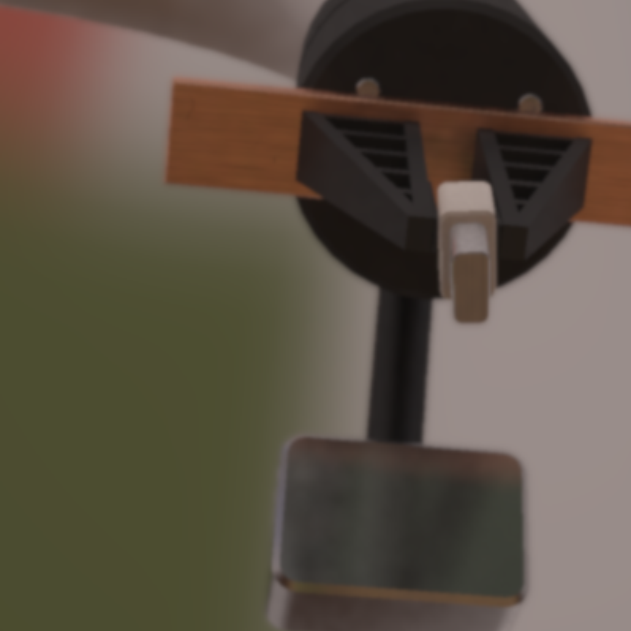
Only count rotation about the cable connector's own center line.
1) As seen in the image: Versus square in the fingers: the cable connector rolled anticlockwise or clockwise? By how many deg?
7.3° anticlockwise

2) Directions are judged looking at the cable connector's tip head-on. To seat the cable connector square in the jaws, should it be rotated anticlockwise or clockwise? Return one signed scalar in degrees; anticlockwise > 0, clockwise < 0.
-7.3

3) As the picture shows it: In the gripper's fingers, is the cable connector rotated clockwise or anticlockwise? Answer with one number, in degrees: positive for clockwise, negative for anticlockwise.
-7.3

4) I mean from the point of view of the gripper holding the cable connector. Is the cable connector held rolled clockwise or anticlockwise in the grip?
clockwise
